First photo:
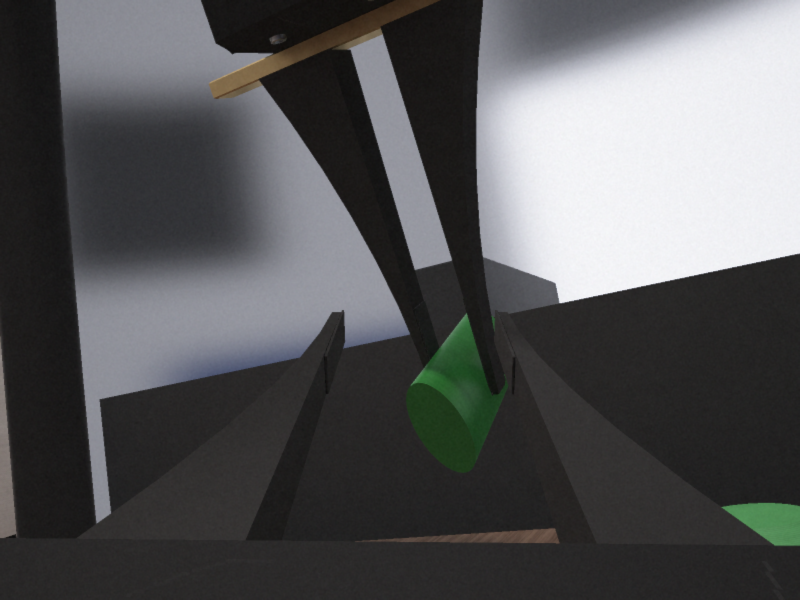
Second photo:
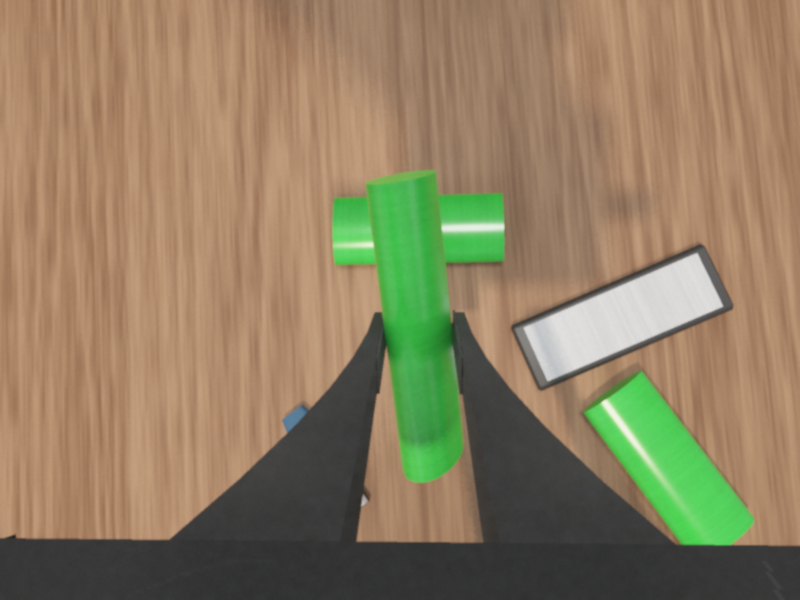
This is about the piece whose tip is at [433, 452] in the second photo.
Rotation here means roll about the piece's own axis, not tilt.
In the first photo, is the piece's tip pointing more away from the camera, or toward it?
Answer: toward
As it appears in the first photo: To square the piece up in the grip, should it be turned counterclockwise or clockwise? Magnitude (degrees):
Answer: clockwise, 16 degrees
